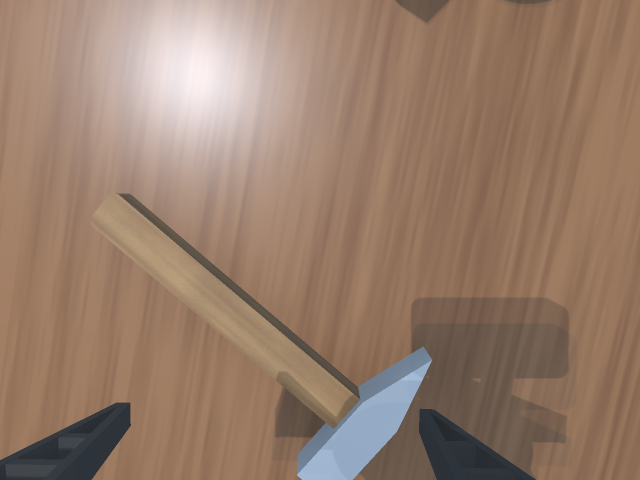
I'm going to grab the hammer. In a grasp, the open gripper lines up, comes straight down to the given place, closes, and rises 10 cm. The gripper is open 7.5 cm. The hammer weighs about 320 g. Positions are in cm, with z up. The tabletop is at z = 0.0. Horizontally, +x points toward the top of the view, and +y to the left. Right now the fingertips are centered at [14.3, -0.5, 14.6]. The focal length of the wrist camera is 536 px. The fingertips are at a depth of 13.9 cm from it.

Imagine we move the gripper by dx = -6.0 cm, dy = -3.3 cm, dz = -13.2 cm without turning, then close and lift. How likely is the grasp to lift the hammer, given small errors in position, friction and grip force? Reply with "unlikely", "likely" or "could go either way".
could go either way

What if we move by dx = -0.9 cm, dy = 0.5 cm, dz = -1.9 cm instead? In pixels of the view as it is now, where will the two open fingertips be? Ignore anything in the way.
[135, 416] and [389, 422]

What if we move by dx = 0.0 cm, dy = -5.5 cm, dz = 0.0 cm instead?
[343, 414] and [631, 420]

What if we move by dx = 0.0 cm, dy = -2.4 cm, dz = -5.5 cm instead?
[250, 350] and [457, 354]

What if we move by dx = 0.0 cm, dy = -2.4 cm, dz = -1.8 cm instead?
[234, 388] and [490, 394]
